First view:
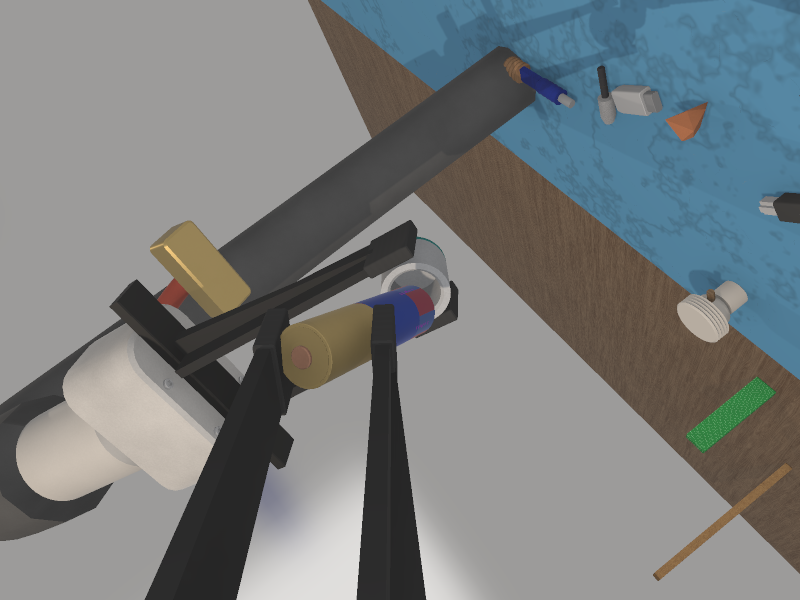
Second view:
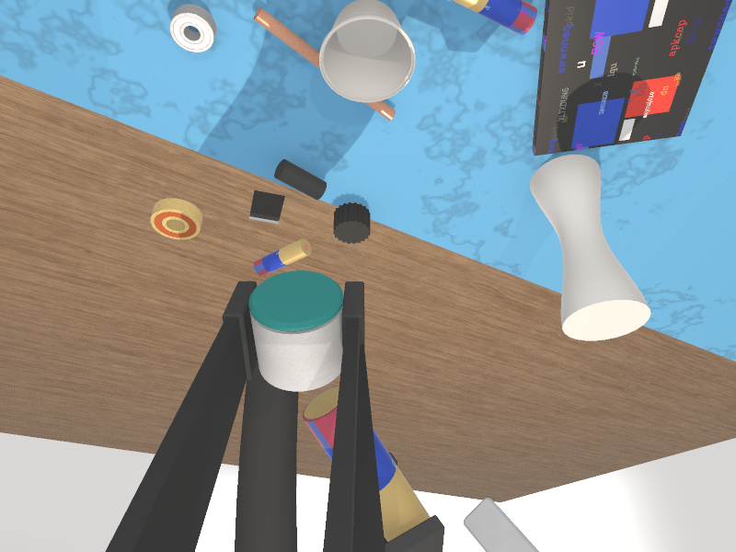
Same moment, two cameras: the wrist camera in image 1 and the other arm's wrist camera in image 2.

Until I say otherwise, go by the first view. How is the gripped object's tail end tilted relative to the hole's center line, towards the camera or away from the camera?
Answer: Towards
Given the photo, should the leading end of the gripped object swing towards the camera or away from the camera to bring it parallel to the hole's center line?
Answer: Towards
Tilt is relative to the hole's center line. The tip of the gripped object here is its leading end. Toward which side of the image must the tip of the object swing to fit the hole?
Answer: Left
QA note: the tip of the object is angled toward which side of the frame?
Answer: Right
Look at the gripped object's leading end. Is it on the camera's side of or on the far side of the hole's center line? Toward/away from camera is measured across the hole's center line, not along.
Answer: Camera's side
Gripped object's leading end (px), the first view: (412, 310)
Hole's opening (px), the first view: (415, 294)
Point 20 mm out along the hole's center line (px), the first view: (417, 320)
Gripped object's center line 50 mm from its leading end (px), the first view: (334, 343)
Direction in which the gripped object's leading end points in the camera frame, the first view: [0.47, -0.18, 0.87]
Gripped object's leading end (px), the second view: (324, 402)
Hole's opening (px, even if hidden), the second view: (302, 359)
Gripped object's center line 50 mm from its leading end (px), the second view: (393, 505)
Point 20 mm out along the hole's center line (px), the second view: (306, 402)
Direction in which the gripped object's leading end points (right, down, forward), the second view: [-0.49, -0.83, -0.27]
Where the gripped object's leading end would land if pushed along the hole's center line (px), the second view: (320, 356)
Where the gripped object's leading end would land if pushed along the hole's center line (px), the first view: (411, 281)
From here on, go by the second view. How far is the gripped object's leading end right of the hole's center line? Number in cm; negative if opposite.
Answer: 0.6
